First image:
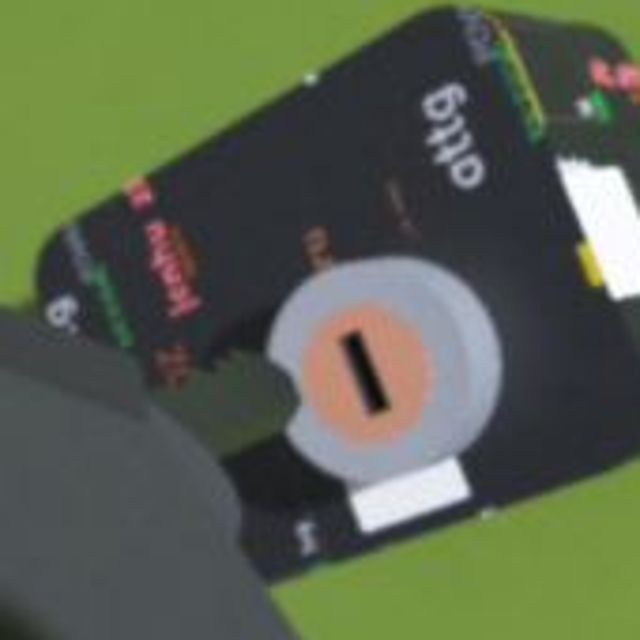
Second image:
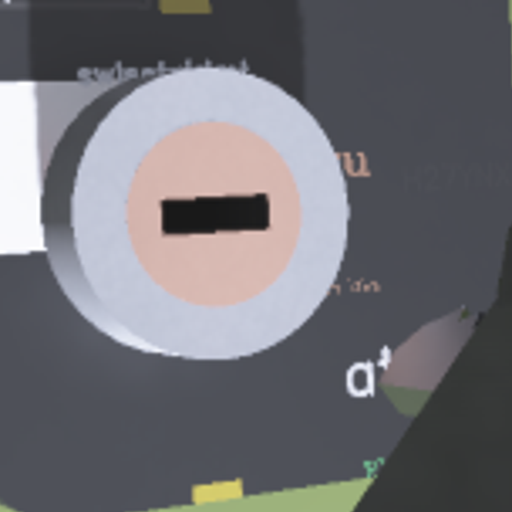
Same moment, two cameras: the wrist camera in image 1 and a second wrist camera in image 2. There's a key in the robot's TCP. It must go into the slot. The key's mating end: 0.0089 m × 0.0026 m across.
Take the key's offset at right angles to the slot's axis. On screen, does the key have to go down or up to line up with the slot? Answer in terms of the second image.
Up

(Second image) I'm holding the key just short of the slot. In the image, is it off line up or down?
down

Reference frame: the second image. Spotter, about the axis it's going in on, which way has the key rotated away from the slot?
Counterclockwise

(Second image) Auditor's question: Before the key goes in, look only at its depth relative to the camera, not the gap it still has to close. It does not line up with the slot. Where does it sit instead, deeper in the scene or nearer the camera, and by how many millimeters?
Deeper in the scene, 2 mm

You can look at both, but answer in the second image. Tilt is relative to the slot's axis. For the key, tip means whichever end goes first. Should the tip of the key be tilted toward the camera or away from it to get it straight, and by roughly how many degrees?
Toward the camera, 5°

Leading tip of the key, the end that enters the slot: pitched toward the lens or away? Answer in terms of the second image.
Away
